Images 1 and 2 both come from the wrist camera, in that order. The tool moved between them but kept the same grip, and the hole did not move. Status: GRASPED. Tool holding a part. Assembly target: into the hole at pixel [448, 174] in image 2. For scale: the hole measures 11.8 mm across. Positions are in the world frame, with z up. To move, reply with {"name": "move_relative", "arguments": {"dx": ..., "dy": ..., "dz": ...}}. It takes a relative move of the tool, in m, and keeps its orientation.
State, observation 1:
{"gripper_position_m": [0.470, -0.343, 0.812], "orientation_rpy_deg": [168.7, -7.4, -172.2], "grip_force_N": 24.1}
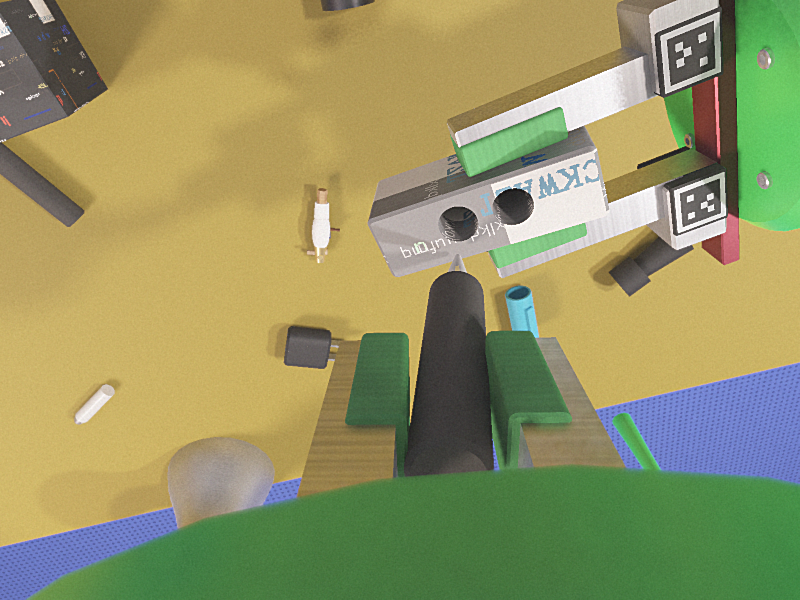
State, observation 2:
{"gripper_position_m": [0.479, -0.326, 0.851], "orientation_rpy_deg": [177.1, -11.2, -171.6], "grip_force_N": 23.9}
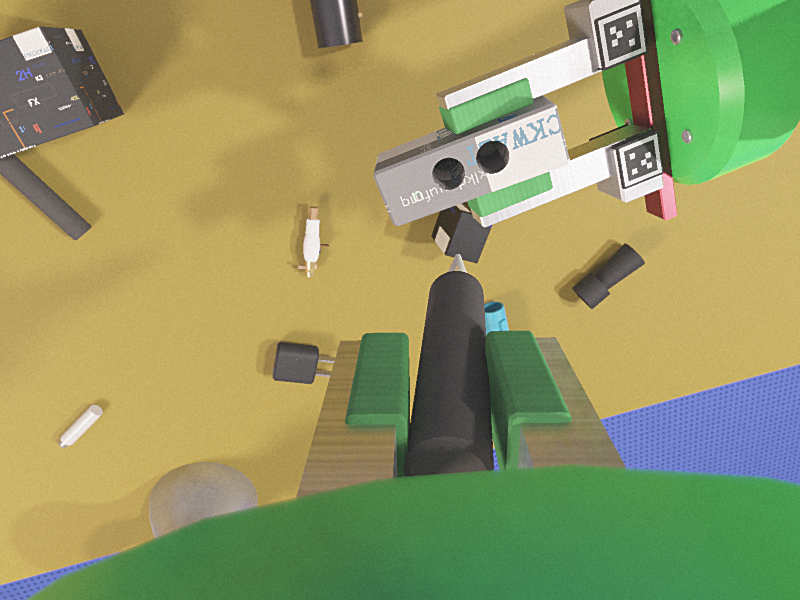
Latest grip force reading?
23.9 N

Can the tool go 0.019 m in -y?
{"name": "move_relative", "arguments": {"dx": 0.000, "dy": -0.019, "dz": 0.000}}
